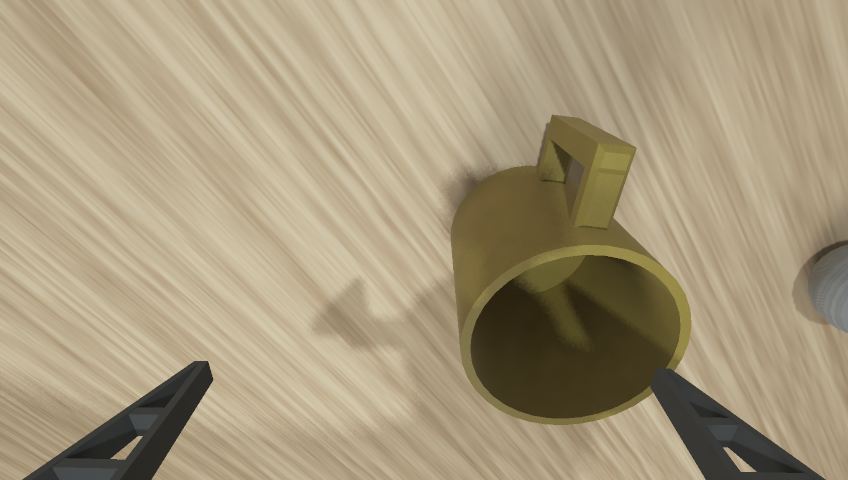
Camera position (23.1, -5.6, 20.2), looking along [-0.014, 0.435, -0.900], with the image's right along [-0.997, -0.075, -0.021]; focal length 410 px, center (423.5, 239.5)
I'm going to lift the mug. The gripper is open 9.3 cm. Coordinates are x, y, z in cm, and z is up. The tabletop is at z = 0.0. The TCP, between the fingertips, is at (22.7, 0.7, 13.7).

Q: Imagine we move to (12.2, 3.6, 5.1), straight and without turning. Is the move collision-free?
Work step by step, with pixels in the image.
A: Path of the gripper's tip: (429, 374) to (665, 297)
Height above the table: 13.7 cm to 5.1 cm
After 8.0 cm, a finger hits the mug at (466, 325).
Answer: No
